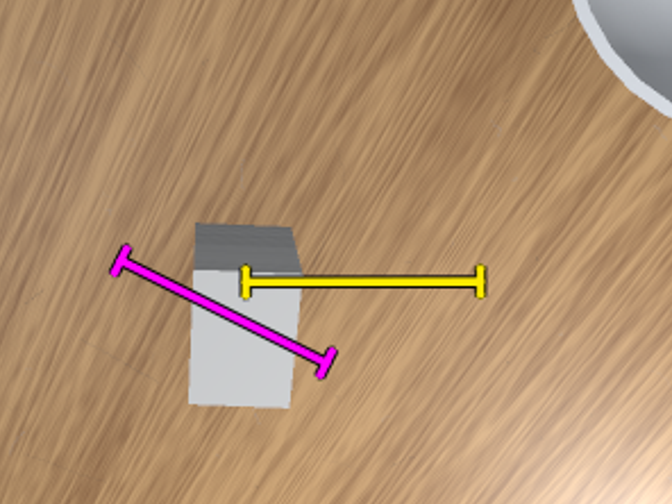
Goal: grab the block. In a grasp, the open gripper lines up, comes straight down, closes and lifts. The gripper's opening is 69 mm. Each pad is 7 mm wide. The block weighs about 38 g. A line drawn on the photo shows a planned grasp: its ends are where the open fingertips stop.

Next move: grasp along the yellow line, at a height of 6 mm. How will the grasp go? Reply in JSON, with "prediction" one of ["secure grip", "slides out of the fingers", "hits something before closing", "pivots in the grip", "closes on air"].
{"prediction": "hits something before closing"}
